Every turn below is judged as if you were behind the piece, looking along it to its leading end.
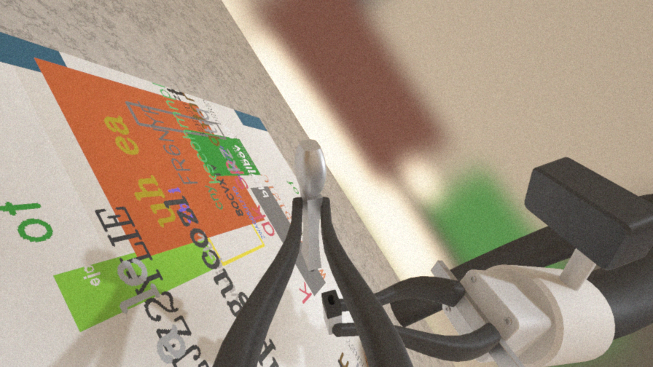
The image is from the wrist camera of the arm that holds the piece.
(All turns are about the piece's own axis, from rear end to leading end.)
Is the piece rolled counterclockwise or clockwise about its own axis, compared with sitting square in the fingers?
Counterclockwise
